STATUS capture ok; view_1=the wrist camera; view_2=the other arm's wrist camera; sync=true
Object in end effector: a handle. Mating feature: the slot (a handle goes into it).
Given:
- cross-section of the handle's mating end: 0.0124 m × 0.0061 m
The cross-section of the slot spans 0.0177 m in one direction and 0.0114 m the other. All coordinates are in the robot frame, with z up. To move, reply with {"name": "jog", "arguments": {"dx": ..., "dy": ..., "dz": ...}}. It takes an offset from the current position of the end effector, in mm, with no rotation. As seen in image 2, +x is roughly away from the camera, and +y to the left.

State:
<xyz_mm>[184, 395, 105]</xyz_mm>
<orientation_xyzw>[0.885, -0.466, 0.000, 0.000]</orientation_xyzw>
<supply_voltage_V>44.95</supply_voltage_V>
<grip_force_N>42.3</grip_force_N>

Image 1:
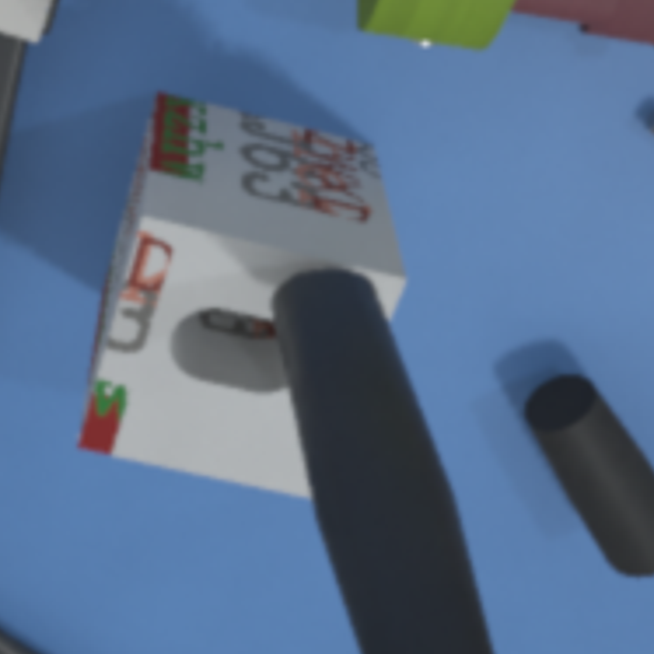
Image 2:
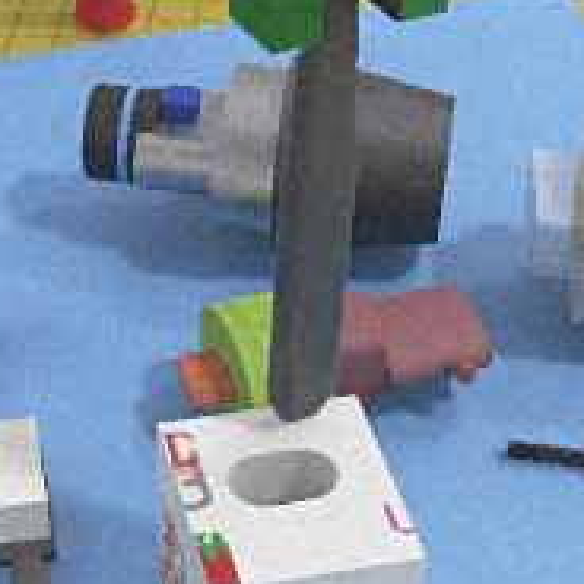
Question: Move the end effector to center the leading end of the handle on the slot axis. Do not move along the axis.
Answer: {"name": "jog", "arguments": {"dx": -14, "dy": 2, "dz": 0}}
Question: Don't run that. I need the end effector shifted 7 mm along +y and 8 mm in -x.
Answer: {"name": "jog", "arguments": {"dx": -8, "dy": 7, "dz": 0}}
